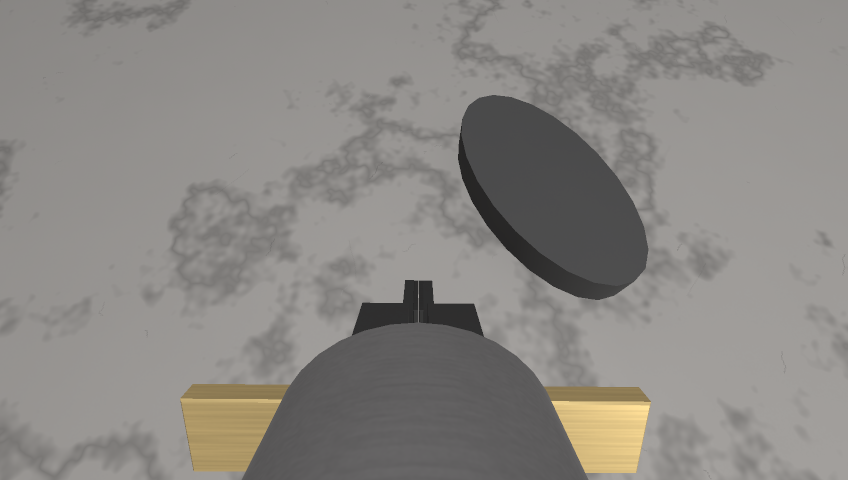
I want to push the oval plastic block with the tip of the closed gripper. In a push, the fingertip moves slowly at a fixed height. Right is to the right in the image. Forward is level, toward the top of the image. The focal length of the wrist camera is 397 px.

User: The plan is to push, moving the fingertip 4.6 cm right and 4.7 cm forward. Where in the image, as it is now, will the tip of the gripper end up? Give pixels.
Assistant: (525, 201)

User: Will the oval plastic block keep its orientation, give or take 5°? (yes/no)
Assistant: yes

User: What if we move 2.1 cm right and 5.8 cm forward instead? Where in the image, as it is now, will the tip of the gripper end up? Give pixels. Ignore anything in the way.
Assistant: (467, 181)

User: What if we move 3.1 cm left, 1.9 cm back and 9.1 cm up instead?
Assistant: (212, 258)

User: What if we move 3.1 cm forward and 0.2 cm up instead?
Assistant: (418, 233)

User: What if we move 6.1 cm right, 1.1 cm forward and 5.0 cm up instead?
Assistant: (638, 220)
